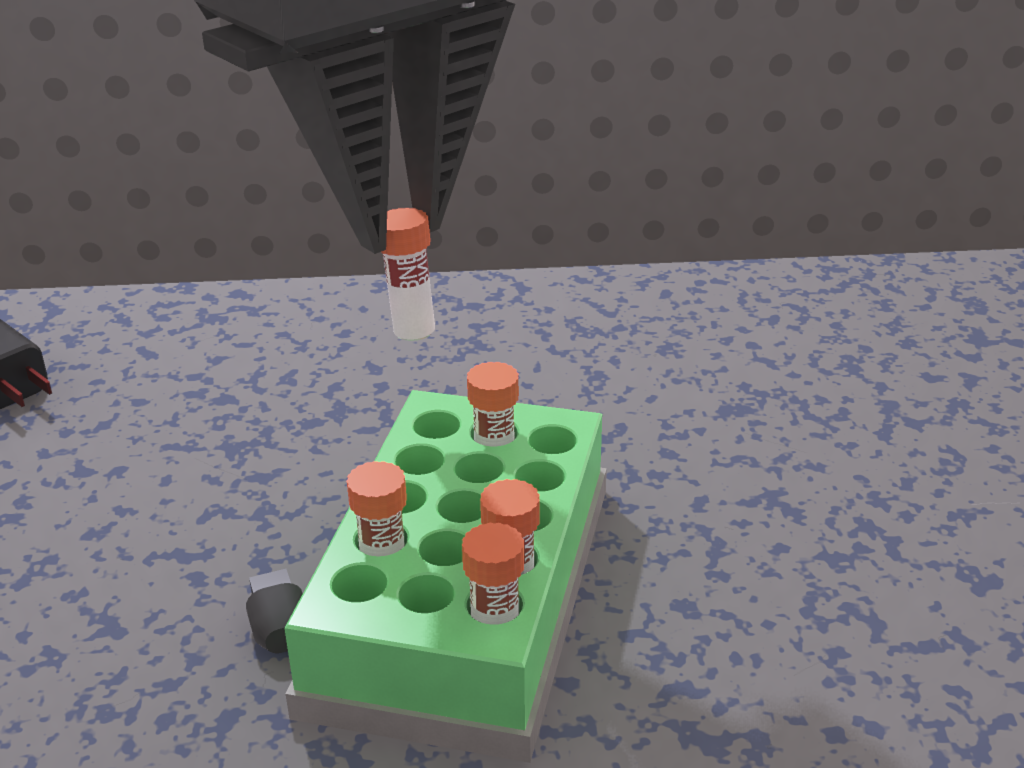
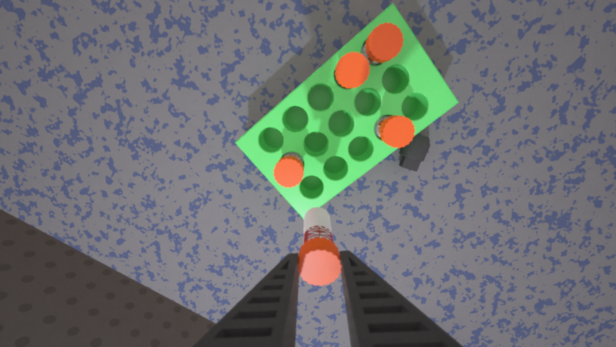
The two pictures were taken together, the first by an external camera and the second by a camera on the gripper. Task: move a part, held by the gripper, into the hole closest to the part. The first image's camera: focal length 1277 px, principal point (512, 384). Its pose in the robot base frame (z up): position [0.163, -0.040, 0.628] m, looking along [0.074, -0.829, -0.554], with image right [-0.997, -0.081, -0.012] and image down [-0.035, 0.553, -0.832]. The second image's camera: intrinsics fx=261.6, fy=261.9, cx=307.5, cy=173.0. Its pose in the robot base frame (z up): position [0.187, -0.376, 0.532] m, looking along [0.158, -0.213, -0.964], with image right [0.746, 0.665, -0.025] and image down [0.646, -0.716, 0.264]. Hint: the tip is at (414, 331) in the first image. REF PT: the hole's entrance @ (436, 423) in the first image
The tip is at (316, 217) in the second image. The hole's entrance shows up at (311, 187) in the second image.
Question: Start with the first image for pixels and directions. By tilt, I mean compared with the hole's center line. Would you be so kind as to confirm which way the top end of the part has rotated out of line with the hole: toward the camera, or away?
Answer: Away
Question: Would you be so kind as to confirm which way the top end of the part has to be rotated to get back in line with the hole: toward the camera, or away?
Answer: Toward
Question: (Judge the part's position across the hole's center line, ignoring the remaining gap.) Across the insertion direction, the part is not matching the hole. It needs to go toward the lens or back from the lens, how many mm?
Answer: Toward the lens, 3 mm.
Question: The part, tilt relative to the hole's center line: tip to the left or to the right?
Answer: Right
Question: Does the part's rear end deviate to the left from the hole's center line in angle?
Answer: Yes
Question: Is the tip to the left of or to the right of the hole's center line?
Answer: Left
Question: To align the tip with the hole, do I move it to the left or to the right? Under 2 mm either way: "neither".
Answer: Right
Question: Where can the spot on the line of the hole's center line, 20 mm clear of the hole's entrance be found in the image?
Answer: (434, 378)
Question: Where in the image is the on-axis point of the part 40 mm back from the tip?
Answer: (401, 228)
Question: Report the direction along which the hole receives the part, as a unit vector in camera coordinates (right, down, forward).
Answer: [0.01, 0.83, 0.55]
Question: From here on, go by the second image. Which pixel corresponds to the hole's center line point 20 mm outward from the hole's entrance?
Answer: (311, 197)
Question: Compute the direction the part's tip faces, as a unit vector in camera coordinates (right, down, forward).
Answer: [0.00, -0.33, 0.94]
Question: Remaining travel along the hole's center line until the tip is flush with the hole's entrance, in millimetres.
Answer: 38 mm
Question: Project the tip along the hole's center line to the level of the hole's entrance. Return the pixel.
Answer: (316, 194)
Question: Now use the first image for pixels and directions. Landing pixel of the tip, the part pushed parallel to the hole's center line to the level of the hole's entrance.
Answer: (420, 420)
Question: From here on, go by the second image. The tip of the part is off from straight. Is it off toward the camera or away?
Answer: toward
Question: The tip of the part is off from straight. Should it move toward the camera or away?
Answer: away
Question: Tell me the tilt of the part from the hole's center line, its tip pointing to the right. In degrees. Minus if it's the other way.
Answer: -1
